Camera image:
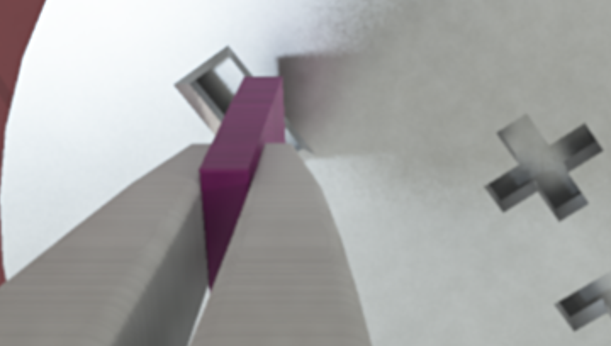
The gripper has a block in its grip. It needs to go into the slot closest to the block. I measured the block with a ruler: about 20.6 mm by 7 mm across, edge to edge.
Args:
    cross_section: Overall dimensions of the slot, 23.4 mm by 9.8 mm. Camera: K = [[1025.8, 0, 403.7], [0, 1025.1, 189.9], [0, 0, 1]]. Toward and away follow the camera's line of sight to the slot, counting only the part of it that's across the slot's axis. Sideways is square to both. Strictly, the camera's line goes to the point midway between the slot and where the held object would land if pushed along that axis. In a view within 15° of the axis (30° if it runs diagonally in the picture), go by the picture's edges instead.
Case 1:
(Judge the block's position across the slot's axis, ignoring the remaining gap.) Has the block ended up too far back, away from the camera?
No

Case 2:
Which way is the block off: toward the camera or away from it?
Toward the camera, 4 mm.

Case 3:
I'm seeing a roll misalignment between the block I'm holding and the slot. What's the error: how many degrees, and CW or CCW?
35° CW

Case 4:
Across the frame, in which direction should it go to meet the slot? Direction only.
left
